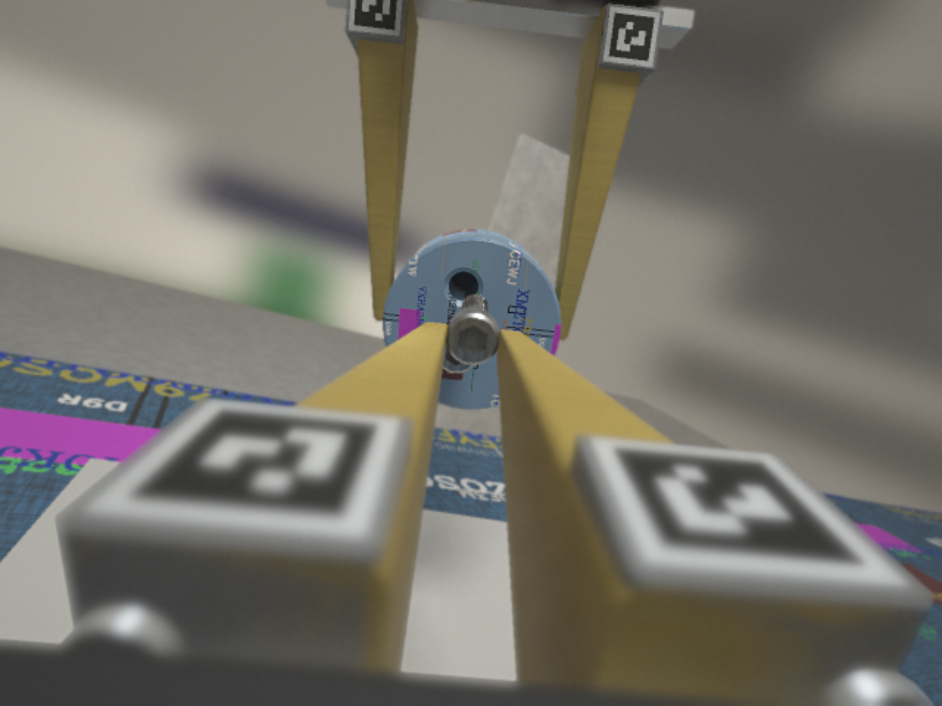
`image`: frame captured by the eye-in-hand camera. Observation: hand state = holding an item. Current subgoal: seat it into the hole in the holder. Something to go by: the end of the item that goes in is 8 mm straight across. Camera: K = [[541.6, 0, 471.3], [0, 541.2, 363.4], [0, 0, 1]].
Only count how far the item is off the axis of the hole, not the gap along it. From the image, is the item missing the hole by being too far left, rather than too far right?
No
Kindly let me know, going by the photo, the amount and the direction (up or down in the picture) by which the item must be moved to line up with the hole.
Up, 3.6 mm
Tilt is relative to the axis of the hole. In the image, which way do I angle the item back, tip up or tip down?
Tip up
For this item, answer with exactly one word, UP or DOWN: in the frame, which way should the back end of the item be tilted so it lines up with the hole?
DOWN
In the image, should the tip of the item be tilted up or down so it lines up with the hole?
up
